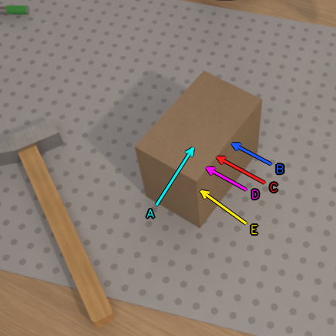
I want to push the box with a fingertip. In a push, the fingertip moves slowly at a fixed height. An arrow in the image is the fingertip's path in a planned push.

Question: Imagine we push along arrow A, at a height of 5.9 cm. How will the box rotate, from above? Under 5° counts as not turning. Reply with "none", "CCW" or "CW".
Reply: none
